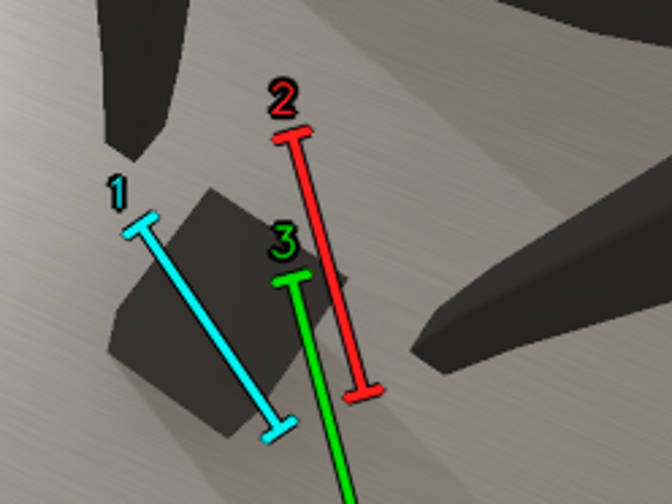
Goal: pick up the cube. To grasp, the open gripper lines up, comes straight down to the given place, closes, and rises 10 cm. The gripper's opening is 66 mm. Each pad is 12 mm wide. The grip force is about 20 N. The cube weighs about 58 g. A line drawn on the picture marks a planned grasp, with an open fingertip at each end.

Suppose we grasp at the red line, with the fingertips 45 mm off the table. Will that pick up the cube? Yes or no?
No
